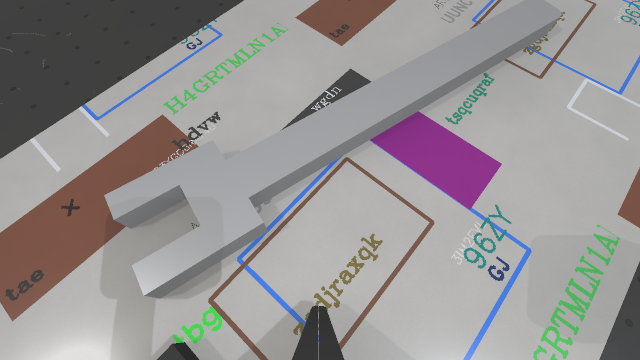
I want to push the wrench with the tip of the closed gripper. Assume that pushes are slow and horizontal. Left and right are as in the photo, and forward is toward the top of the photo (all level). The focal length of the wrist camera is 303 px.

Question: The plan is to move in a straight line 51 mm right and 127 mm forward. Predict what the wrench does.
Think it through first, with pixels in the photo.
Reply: The push goes from (318, 309) to (405, 72).
In the photo, it goes mostly up.
The center of mass is at (360, 116).
The push's line passes right of the center of mass.
Pushing up, right of the center of mass, turns it counterclockwise.
Answer: It slides, and turns counterclockwise by about 10° (seen from above).

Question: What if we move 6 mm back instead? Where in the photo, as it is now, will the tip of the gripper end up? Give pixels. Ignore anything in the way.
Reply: (318, 326)

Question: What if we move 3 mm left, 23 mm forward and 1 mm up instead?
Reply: (311, 250)

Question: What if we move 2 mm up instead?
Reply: (318, 309)
